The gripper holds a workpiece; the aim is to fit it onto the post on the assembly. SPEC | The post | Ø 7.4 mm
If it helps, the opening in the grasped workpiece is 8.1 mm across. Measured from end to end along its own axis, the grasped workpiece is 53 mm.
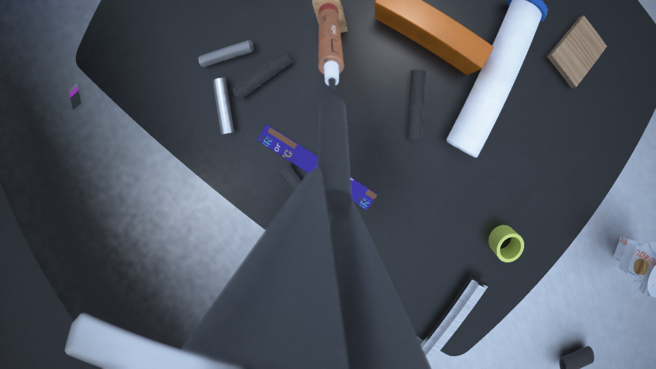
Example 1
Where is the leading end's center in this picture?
[332, 106]

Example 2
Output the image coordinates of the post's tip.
[332, 91]

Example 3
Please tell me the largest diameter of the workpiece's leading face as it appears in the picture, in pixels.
26

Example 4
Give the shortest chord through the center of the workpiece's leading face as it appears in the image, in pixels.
21

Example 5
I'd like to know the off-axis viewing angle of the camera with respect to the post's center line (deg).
37

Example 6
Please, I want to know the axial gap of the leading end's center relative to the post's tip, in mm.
8.2

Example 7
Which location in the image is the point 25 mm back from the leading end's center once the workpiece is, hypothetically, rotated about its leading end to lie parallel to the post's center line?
[334, 148]

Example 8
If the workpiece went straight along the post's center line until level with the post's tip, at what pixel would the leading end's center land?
[331, 95]

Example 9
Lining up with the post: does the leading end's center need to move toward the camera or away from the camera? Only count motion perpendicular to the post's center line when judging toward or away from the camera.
Toward

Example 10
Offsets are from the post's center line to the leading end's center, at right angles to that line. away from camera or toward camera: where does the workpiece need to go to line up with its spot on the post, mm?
toward camera, 2.7 mm

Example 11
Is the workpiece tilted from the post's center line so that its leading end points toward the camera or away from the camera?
Away

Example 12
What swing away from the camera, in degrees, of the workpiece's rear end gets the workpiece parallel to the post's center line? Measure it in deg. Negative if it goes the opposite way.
+5
